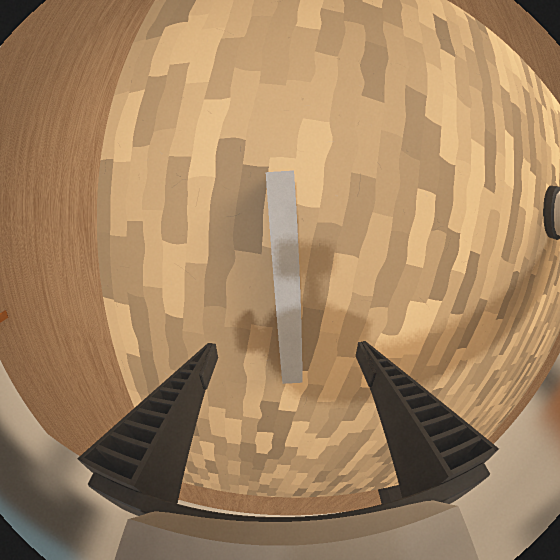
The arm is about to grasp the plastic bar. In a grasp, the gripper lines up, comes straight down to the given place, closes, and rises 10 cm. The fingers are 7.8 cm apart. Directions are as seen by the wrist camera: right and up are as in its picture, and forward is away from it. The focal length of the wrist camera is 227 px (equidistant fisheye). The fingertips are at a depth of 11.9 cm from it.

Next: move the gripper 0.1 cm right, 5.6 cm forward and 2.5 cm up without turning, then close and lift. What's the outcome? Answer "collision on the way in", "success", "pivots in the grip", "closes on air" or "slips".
closes on air

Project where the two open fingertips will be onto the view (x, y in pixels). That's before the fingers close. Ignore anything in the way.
(236, 298) and (335, 297)

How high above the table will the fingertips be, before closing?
3.3 cm
